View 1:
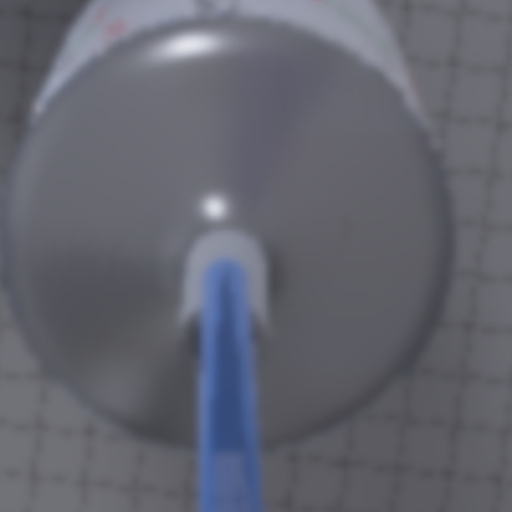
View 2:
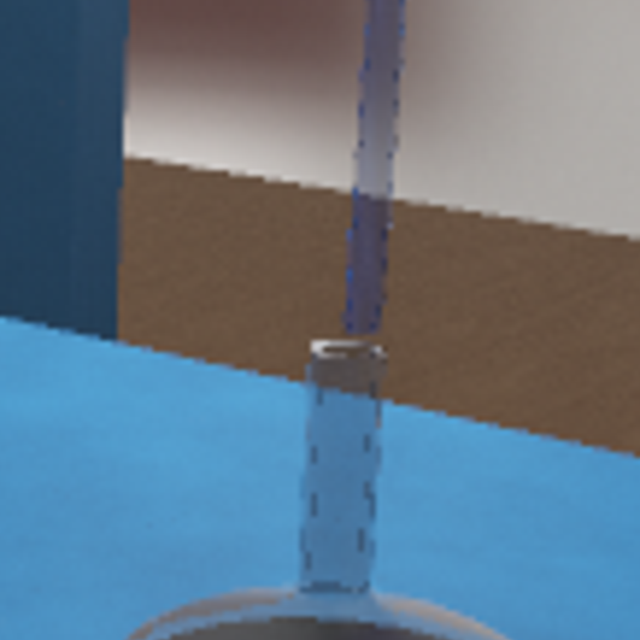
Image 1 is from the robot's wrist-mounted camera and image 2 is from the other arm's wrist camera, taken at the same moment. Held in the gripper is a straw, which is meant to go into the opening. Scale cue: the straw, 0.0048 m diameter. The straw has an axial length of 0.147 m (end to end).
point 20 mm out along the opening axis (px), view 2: (356, 190)
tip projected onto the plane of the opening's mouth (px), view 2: (361, 337)
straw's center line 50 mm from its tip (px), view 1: (229, 437)
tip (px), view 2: (362, 330)
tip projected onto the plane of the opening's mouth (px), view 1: (225, 278)
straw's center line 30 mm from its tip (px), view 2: (379, 96)
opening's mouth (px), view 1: (223, 343)
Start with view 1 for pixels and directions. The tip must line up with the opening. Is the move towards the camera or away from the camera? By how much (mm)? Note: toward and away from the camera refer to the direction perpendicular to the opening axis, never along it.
away, 7 mm
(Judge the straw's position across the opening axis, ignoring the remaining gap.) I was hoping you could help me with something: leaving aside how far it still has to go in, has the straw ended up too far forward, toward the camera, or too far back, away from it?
forward
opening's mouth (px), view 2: (347, 349)
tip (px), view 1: (225, 281)
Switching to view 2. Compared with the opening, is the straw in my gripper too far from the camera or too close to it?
It's too far from the camera.
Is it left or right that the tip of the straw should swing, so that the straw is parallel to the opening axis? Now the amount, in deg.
right, 1 deg
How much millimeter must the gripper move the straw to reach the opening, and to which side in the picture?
2 mm to the left
